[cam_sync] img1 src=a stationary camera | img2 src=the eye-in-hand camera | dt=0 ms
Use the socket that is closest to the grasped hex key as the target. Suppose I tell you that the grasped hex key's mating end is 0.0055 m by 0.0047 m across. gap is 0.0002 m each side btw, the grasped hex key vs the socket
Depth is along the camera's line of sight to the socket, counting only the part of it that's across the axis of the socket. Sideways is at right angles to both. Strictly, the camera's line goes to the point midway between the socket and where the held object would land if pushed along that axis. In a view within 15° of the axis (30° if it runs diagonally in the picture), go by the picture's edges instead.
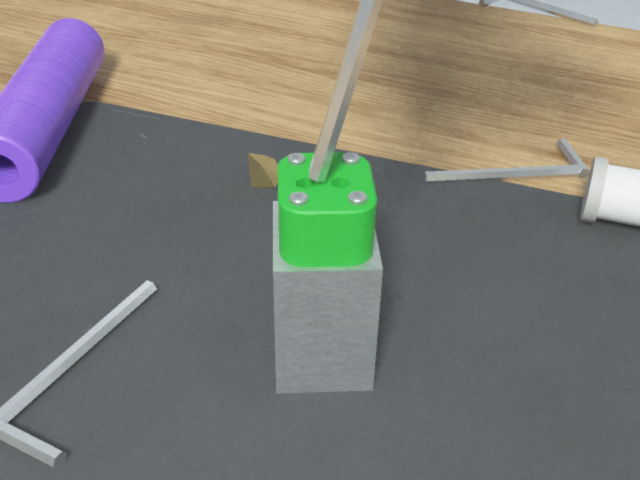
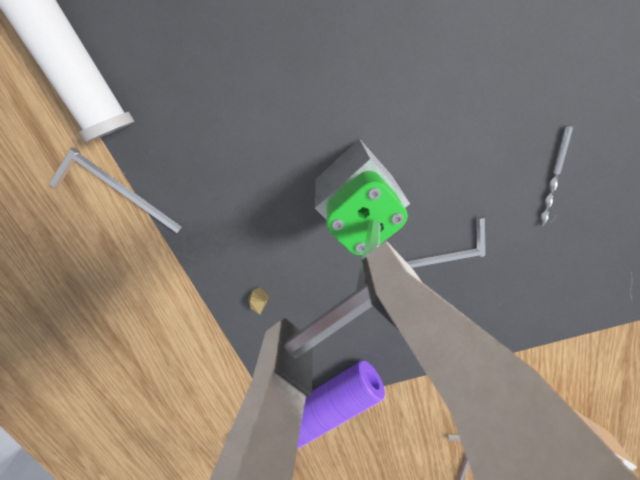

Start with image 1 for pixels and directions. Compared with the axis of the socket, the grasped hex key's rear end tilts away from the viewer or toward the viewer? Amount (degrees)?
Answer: away, 1°
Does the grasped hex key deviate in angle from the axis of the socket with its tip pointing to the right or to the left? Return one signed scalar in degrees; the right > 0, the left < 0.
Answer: -14
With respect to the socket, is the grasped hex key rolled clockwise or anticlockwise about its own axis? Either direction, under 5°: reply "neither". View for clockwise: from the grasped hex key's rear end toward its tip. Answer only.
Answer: neither
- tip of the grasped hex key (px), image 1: [316, 177]
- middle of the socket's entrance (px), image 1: [305, 183]
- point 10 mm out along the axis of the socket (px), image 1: [305, 151]
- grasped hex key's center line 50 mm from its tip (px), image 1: [370, 4]
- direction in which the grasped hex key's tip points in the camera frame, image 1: [-0.27, 0.79, 0.55]
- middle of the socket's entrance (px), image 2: [378, 227]
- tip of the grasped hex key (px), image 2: [374, 224]
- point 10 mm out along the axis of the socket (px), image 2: [381, 237]
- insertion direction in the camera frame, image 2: [-0.01, -0.44, 0.90]
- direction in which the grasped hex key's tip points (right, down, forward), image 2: [0.17, -0.27, 0.95]
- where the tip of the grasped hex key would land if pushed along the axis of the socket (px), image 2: [374, 222]
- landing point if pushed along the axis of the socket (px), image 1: [316, 183]
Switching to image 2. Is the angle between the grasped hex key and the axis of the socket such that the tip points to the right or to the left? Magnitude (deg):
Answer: right, 6°
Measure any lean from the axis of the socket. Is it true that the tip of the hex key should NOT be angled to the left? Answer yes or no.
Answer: no
